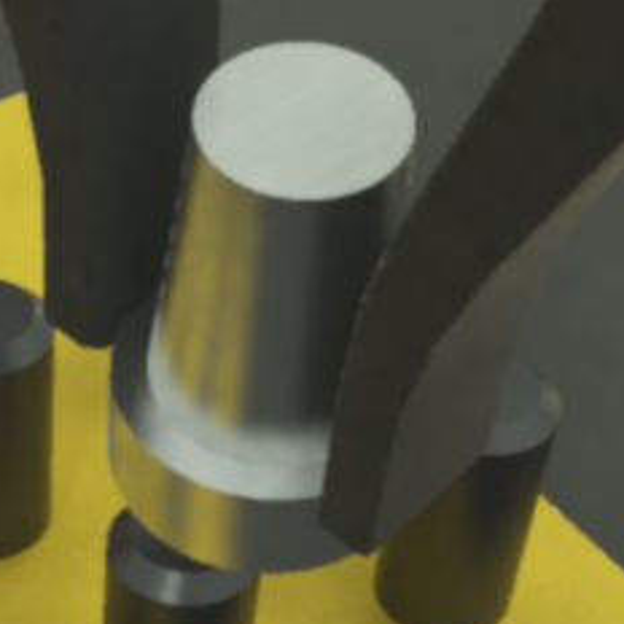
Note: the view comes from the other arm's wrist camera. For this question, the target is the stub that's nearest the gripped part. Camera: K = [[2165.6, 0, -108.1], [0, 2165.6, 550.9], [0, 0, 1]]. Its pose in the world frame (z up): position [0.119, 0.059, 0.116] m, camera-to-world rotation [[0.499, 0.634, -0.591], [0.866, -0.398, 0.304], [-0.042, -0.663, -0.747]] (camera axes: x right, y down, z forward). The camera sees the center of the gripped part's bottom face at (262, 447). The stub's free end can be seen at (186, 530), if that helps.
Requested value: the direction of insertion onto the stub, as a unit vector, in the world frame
[0.00, 0.00, -1.00]

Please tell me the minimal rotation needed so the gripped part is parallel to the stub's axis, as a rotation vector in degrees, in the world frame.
[-5, -6, 0]

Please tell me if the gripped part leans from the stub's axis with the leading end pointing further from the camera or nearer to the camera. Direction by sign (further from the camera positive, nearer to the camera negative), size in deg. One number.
7.5

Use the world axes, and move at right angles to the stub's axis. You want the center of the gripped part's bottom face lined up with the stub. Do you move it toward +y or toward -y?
-y

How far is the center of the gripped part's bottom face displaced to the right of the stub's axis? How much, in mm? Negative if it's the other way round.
6

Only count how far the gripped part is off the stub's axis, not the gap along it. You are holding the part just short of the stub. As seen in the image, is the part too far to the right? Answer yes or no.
Yes

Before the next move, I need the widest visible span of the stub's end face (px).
114

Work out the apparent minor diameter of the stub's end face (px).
83

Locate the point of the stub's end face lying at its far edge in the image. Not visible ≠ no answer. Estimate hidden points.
(190, 489)

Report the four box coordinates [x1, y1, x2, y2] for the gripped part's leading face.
[108, 329, 419, 575]

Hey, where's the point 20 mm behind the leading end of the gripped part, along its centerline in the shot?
(281, 290)

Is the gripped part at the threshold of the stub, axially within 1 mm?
No

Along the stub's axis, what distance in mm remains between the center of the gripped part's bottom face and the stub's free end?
11 mm

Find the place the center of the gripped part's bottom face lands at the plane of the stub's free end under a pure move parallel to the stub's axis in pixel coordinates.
(251, 535)

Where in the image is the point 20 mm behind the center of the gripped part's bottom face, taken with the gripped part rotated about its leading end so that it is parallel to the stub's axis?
(284, 266)
